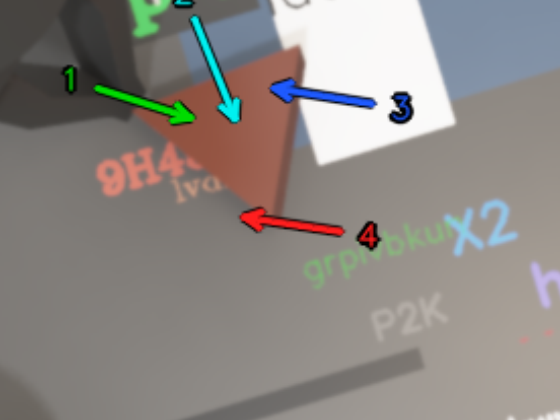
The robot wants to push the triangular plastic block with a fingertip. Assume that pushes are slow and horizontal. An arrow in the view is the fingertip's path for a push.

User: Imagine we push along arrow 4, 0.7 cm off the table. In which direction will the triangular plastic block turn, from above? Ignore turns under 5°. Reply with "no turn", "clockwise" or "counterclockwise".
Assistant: clockwise
